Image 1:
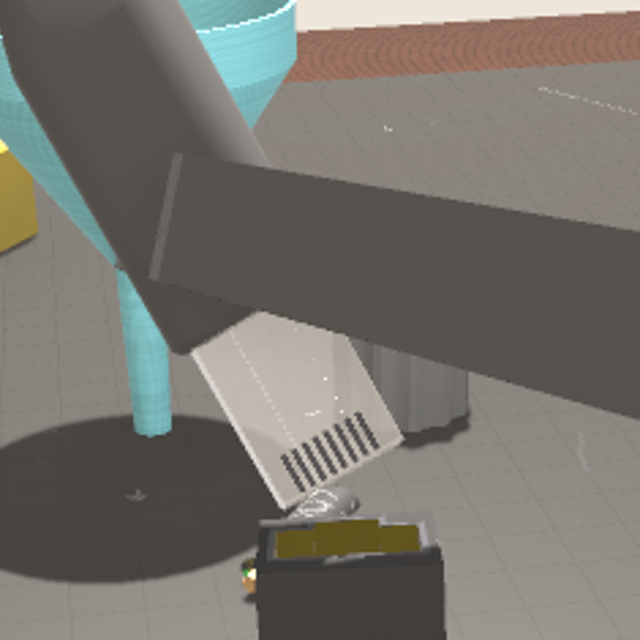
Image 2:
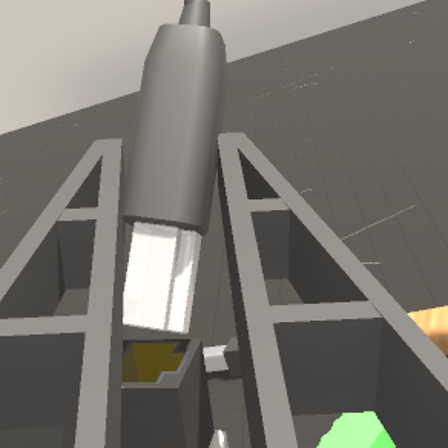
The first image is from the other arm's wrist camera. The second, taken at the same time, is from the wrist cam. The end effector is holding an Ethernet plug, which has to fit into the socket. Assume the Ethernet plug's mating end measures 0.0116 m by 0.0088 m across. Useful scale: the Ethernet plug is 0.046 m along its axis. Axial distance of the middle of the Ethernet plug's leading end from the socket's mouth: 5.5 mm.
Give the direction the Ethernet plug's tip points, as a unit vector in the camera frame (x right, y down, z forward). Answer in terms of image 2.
[-0.15, 0.96, -0.23]
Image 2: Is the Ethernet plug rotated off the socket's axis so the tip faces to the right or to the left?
left
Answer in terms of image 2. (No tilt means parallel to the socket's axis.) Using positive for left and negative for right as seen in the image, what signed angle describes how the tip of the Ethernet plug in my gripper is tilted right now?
17.6°
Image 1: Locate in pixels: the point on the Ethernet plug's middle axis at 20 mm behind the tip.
(222, 260)
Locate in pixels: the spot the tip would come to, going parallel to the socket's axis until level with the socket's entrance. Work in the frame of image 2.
(154, 362)
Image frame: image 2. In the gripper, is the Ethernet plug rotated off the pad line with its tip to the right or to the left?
left
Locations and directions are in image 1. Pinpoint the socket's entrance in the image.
(347, 541)
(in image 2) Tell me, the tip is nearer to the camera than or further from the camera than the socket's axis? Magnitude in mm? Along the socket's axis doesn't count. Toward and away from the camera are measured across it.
0.5 mm nearer
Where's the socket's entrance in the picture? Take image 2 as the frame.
(143, 362)
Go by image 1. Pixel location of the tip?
(342, 472)
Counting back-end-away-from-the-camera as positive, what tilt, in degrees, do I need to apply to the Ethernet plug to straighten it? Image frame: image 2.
-22.8 degrees
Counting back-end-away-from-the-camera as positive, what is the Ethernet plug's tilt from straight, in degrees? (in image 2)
22.8 degrees
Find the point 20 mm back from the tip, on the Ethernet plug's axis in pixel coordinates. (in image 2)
(169, 196)
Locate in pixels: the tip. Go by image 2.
(149, 328)
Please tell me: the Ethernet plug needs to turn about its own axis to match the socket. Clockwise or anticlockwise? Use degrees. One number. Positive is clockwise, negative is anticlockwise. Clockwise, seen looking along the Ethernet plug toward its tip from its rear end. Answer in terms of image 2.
3.5
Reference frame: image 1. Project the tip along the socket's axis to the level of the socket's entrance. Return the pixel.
(346, 535)
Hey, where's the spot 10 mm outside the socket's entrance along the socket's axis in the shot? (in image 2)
(134, 300)
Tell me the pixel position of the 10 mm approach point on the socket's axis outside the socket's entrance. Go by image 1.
(341, 424)
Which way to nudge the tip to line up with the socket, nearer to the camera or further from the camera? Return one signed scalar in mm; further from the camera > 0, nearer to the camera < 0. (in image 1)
-1.7
